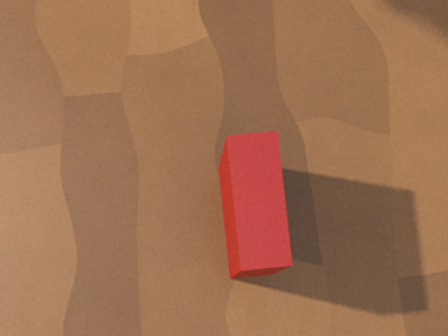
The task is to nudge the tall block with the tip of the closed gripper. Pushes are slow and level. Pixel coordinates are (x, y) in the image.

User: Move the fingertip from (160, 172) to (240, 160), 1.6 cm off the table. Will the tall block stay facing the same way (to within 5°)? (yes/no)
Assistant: no
